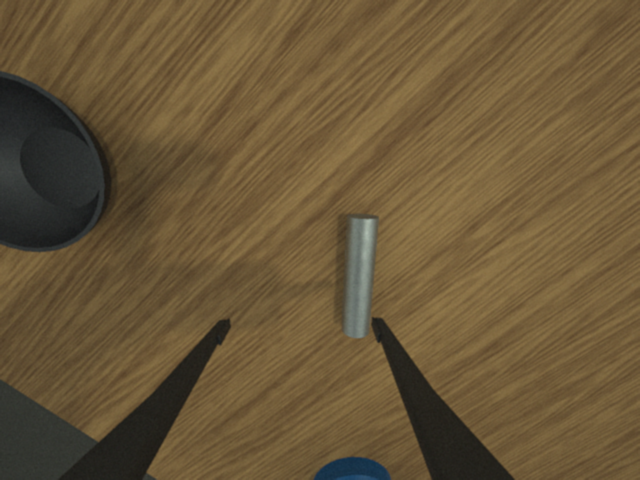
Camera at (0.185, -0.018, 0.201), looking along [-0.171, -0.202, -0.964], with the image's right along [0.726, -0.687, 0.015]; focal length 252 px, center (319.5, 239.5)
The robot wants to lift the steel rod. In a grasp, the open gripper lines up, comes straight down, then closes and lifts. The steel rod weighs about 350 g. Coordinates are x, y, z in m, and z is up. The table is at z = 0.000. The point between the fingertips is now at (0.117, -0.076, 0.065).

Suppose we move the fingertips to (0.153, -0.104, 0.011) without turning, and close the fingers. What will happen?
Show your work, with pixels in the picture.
Open fingertips: (308, 278) and (413, 277)
Their height above the table: 0.011 m
Way in: clear.
The fingers overlap it by 0.013 m from their tips.
Width at the pads: 0.024 m
Once gripped, the pads press on it head-on.
Weight: about 350 g
Center of mass: (358, 276), 0.002 m horizontally from the middle of where it's gripped
The pads can hold that.
Answer: It's held firmly, and lifts cleanly.
